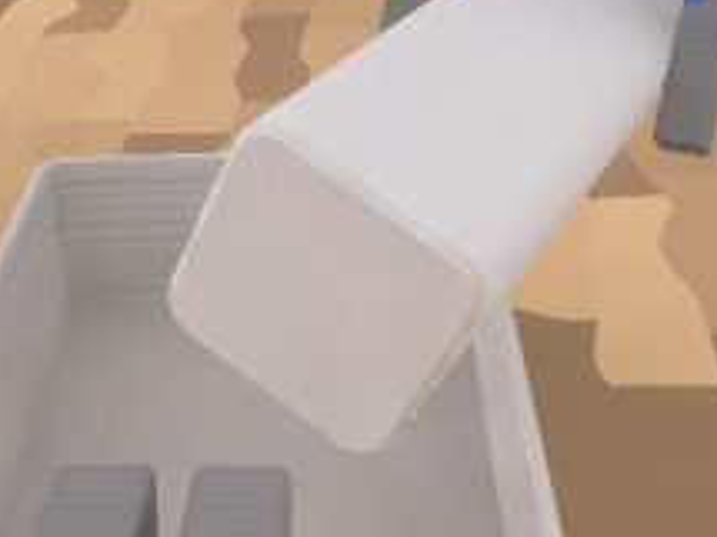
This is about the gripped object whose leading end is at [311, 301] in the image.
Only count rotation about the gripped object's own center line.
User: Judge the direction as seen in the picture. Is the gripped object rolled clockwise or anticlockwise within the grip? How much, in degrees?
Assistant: clockwise, 28°
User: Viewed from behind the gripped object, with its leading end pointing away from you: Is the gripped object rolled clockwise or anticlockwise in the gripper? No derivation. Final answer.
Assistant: anticlockwise
